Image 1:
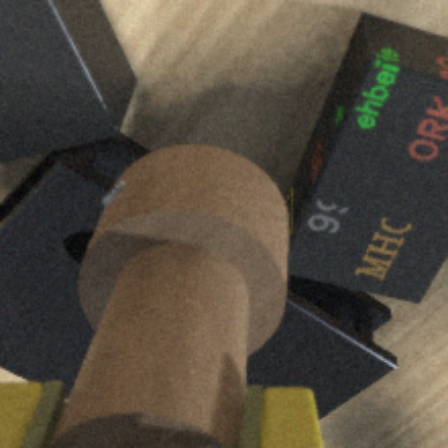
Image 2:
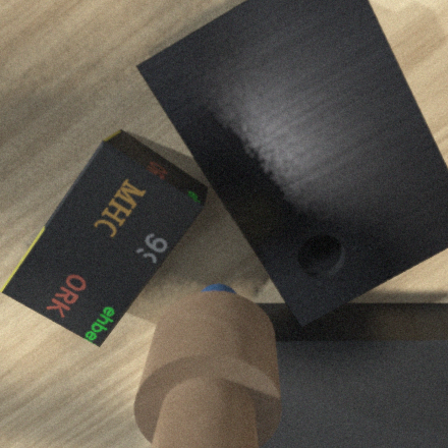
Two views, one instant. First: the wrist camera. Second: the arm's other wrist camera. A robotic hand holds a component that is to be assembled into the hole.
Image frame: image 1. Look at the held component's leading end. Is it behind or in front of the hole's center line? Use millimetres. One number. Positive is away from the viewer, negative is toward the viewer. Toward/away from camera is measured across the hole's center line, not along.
-29.0

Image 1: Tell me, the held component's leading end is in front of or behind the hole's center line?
in front

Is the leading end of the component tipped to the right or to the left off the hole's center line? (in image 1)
right

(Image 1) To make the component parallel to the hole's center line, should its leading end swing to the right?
no

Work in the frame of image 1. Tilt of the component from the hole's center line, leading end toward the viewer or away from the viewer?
away
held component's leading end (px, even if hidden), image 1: [208, 176]
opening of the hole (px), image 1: [93, 256]
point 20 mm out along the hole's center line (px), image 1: [70, 329]
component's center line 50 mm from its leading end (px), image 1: [167, 364]
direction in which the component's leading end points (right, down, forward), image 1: [-0.02, -0.47, 0.88]
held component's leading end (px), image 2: [218, 300]
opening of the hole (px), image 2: [321, 256]
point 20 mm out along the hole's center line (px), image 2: [339, 295]
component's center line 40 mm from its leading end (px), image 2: [206, 433]
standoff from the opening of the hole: 1.0 mm
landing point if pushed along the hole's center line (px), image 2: [218, 298]
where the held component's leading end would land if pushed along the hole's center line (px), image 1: [208, 173]

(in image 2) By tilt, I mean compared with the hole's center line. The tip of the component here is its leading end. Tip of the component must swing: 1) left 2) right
1

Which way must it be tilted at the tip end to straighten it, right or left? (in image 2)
left
